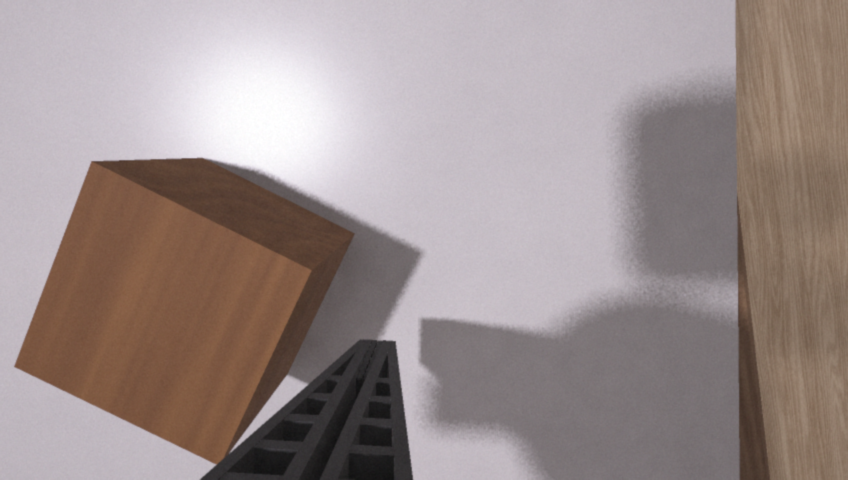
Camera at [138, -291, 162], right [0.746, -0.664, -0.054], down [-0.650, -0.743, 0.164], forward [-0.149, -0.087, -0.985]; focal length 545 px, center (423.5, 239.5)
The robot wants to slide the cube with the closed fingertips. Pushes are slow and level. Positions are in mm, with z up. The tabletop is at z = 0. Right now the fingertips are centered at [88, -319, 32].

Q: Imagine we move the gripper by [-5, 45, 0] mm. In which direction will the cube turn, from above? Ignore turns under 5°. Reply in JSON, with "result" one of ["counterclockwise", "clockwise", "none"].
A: {"result": "counterclockwise"}
